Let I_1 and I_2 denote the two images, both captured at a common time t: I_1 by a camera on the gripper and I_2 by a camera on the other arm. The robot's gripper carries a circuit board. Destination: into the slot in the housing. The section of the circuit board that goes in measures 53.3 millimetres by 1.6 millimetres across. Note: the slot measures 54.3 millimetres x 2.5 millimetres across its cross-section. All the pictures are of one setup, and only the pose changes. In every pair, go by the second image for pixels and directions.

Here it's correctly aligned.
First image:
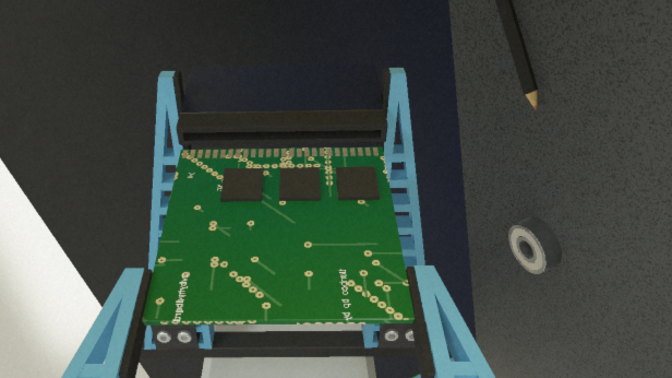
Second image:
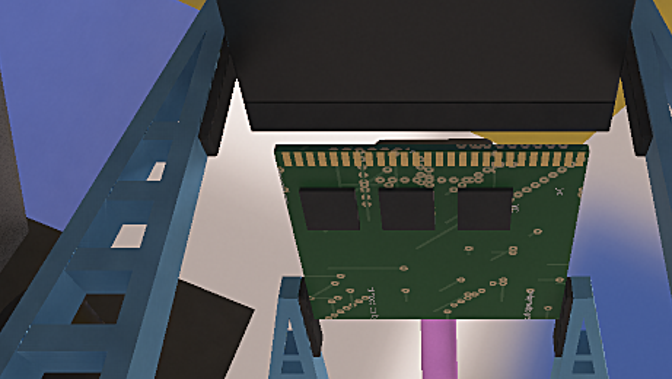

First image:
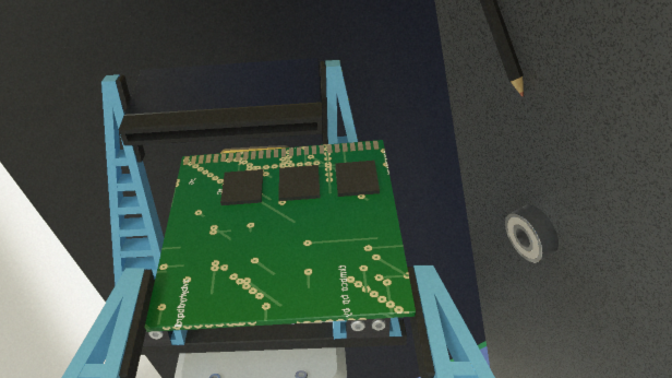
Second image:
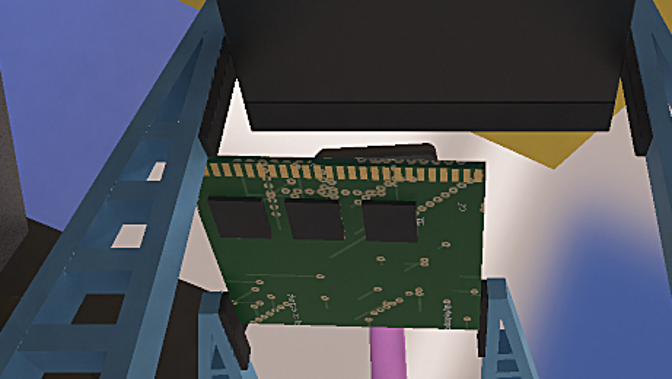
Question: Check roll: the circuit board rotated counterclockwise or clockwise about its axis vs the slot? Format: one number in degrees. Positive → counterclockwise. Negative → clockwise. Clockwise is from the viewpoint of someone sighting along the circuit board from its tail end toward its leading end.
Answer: 2
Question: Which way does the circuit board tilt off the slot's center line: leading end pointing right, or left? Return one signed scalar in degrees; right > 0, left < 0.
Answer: 0
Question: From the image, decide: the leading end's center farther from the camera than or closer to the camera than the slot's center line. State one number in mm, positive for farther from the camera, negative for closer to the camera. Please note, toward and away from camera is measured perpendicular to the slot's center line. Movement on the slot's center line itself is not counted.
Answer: 3.1

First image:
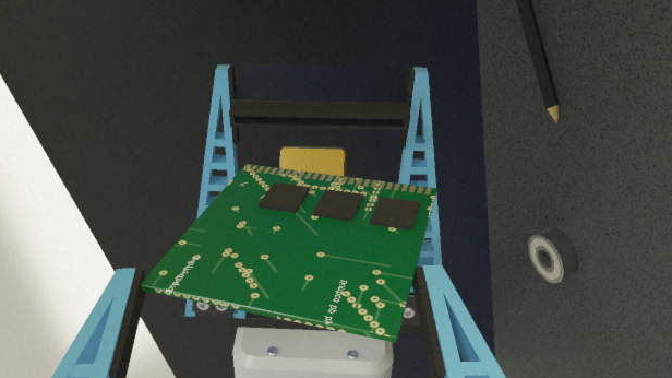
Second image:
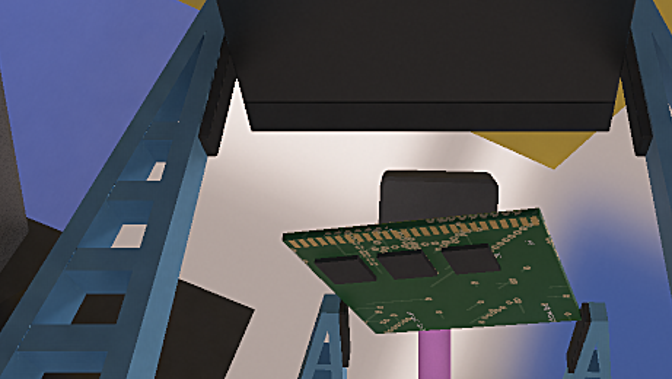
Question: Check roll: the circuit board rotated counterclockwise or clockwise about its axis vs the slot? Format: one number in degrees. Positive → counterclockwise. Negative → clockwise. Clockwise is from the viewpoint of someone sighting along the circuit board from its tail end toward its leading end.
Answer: 3
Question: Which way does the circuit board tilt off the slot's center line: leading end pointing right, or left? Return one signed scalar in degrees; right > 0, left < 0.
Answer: -16
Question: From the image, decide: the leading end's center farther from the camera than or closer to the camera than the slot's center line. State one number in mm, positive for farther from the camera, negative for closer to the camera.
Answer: 4.1

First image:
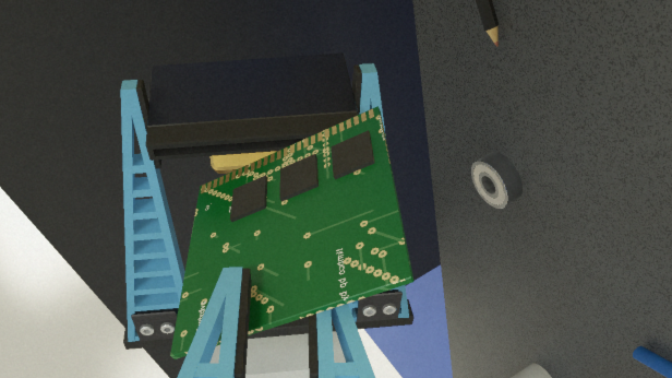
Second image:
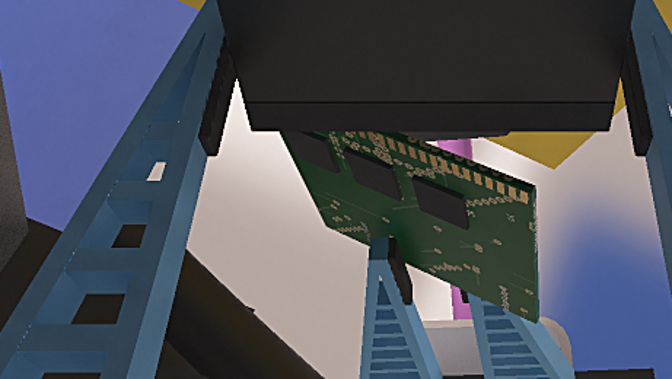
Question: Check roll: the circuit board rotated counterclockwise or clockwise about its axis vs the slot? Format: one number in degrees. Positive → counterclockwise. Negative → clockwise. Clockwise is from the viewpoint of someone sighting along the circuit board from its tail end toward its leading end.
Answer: 27
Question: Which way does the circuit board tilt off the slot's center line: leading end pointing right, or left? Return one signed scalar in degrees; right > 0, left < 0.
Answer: -6
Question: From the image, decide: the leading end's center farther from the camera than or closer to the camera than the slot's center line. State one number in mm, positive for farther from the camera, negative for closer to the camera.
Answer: 1.0
